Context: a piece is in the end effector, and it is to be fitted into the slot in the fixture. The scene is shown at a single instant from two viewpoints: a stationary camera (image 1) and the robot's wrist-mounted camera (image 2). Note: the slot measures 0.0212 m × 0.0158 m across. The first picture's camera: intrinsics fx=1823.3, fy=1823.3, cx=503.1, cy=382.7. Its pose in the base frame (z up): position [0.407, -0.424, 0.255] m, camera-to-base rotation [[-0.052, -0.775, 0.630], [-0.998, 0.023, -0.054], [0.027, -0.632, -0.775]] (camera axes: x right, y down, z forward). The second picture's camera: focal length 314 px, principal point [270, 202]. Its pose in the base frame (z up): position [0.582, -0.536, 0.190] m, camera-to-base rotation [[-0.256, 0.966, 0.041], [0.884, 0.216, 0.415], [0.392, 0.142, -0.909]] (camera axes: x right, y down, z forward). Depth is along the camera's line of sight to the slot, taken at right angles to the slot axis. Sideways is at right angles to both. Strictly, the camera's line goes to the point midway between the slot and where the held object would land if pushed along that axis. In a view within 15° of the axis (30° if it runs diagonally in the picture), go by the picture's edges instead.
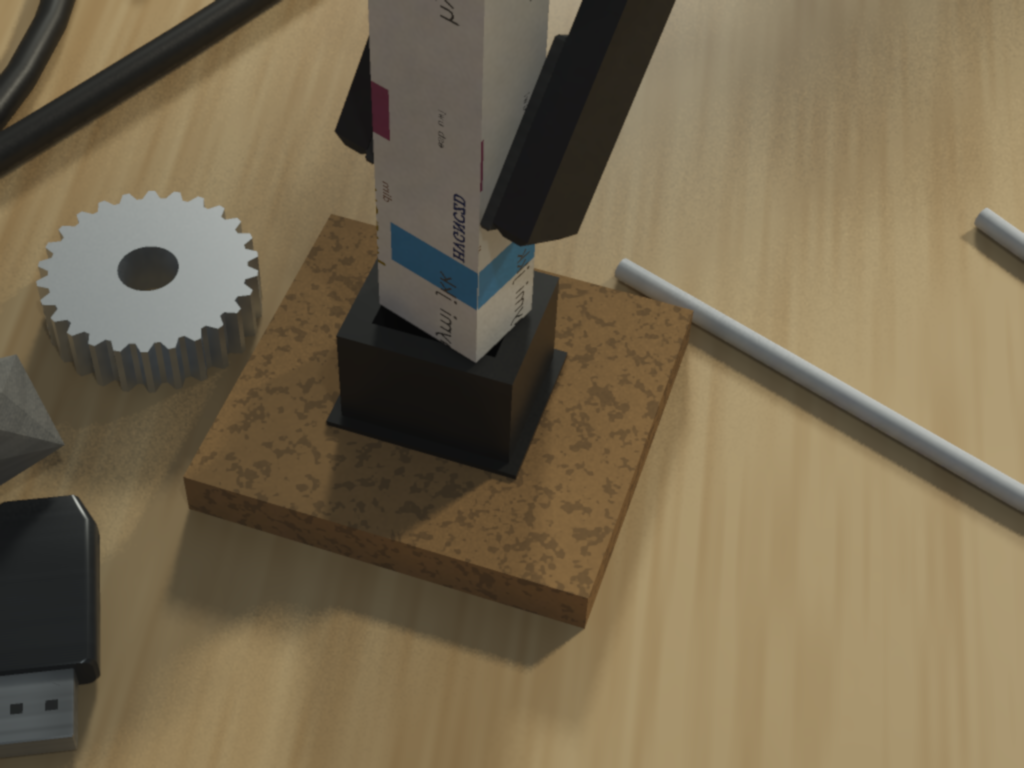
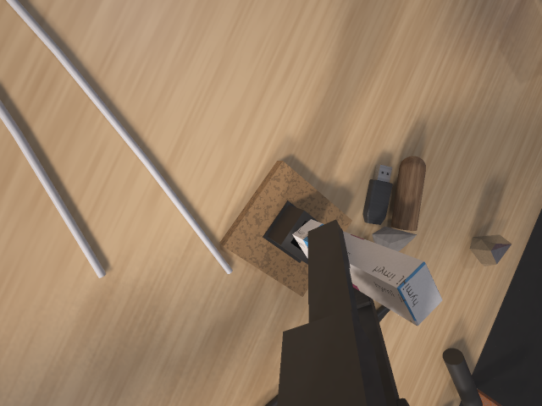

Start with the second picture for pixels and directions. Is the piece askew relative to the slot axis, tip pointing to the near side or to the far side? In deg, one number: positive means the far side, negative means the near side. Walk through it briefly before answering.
If it were straight, the piece would be seen about 34° from end-on
It's seen about 34° from end-on
Its rear end leans 34 - 34 = 0°
Answer: 0

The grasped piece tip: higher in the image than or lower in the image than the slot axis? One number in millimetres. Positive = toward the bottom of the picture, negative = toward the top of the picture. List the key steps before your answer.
Tip at [309, 239], slot at [310, 240]
Gap along the axis ≈ 0.2 mm
Pushed straight in, it lands at [309, 239]
Its miss has a component of 0.8 px toward the top of the picture
Scale that way ≈ 1.67 px/mm
Offset = 0.8 / 1.67 = 0.5 mm
Answer: -0.5

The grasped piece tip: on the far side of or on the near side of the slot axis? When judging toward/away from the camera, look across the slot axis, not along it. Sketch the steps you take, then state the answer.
The second picture: tip at [309, 239], slot at [310, 240]
The first picture: tip at [455, 308], slot at [449, 306]
Let g be the gap along the axis, d the offset away from the second picture's camera, and s the offset downward in the second picture
s ≈ -0.5 mm
In the second picture it looks -0.8 mm out along the axis: 0.56 g + 0.83 d = -0.8
In the first picture it looks 1.0 mm across the axis (right is positive): -0.98 d + 0.18 s = 1.0
Solving: g = 0.2 mm, d = -1.1 mm
Answer: near side

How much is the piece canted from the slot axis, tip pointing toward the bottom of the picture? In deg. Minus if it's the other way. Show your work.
Tip at [309, 239]
50 mm back along its center line: [364, 266]
If it were straight, that would be at [364, 266]
The difference has a component of 0.0 px toward the bottom of the picture
At about 2.2 px/mm, that's 0.0 / 2.2 = 0.0 mm
Its rear end leans asin(0.0 / 50) = 0° that way
Answer: 0

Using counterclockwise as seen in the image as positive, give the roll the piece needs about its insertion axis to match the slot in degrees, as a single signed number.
19

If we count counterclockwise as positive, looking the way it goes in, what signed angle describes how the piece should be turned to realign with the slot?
19°

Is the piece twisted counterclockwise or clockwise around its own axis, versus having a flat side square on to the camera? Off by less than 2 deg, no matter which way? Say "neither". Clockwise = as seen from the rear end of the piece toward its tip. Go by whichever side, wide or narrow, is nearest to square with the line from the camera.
clockwise
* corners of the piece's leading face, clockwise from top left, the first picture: [384, 305], [436, 258], [526, 311], [475, 361]
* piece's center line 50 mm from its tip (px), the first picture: [457, 75]
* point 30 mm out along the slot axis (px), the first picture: [450, 173]
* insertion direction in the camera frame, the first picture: [-0.03, 0.63, 0.77]
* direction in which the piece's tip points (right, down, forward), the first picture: [-0.03, 0.63, 0.77]
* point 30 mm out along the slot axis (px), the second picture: [339, 255]
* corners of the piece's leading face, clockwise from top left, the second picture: [293, 234], [310, 220], [324, 244], [308, 258]
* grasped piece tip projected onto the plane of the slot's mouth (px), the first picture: [455, 309]

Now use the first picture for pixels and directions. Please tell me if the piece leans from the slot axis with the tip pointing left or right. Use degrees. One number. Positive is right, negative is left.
0
